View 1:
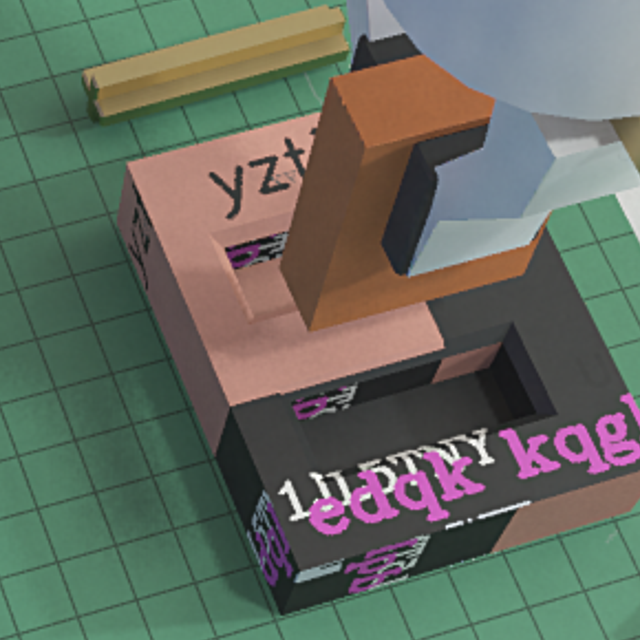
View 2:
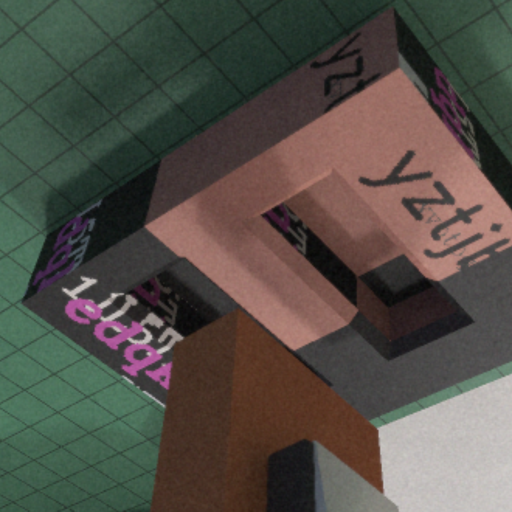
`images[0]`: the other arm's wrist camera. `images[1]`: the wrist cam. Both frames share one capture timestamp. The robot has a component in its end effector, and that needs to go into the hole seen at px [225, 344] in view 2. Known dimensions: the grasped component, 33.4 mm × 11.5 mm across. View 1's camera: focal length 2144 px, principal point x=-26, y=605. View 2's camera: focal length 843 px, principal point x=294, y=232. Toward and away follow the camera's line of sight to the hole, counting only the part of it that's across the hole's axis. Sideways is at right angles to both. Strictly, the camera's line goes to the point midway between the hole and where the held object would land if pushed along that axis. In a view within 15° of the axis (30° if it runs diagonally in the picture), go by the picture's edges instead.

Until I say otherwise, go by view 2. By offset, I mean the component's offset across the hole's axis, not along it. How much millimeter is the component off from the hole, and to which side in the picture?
9 mm to the right
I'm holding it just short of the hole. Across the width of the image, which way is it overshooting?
To the right.
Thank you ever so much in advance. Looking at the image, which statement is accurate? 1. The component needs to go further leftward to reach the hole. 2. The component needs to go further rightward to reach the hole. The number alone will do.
1
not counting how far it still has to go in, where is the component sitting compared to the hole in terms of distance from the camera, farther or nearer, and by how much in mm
nearer, 10 mm
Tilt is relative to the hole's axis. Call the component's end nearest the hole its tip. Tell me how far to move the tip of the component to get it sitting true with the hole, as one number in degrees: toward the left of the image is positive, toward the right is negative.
-2.0°
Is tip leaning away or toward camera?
away
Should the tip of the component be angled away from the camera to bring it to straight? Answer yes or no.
no
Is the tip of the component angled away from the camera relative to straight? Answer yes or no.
yes
